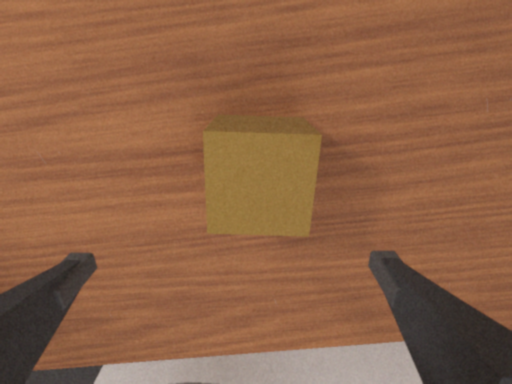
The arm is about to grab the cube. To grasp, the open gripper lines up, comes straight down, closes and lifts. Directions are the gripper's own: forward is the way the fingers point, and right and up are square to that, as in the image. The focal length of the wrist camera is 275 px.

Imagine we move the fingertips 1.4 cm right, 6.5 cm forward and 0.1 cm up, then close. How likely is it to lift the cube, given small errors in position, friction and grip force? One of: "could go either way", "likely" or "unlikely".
could go either way

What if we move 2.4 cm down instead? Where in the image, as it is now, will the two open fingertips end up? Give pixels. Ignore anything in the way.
[110, 308] and [359, 306]

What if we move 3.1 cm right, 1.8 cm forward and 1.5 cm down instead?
[192, 262] and [416, 260]

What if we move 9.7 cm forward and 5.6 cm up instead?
[157, 90] and [324, 88]

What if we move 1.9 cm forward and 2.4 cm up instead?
[106, 183] and [360, 181]

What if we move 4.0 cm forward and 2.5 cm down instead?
[146, 252] and [334, 250]

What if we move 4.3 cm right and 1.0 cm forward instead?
[213, 244] and [464, 242]

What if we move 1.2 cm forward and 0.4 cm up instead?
[109, 233] and [359, 231]

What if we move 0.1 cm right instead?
[98, 260] and [370, 258]
